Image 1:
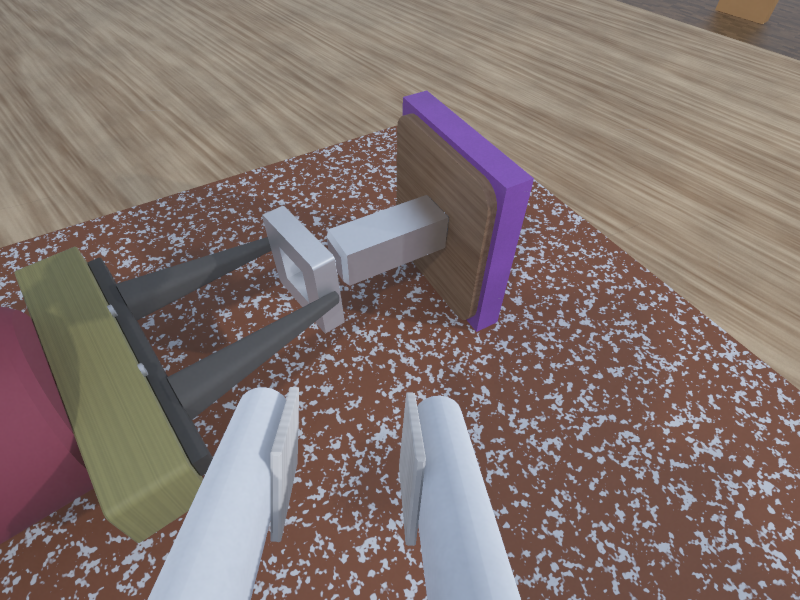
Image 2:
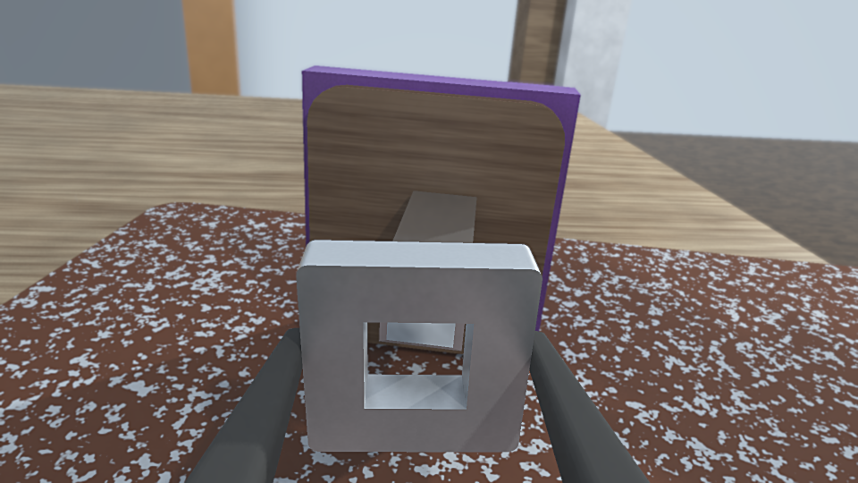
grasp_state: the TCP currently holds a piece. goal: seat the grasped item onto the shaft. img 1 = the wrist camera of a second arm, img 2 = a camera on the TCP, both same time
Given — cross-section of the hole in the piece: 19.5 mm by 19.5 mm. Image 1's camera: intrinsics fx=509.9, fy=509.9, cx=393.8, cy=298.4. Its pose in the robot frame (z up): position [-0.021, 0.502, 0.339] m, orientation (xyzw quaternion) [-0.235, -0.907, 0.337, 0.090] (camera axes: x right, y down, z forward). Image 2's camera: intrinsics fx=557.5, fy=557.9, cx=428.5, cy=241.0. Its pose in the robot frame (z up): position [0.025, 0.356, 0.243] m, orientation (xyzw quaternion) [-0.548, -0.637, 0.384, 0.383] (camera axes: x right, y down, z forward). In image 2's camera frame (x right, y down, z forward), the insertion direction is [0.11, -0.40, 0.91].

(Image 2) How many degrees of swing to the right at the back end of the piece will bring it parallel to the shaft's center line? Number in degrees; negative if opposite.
-8.3

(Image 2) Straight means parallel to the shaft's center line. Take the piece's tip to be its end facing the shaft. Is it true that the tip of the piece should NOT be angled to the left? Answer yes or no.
yes

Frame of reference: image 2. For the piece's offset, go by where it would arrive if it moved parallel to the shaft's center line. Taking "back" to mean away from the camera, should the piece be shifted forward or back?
back

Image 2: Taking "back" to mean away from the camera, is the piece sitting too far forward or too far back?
too far forward

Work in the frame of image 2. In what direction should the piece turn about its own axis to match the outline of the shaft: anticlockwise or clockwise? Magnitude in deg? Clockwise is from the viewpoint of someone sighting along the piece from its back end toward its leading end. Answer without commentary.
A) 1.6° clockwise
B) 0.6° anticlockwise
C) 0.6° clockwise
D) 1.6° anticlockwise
A

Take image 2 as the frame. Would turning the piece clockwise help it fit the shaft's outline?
Yes.
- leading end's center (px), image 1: (314, 265)
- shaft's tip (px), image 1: (335, 259)
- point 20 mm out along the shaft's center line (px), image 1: (293, 275)
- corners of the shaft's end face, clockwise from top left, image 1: (326, 236), (341, 257), (343, 281), (329, 260)
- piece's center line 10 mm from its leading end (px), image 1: (294, 275)
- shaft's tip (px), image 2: (421, 315)
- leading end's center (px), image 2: (416, 335)
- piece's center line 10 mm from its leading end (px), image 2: (417, 367)
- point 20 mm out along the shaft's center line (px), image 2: (408, 372)
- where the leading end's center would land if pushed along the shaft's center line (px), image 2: (422, 310)
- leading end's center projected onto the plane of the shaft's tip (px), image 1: (334, 257)
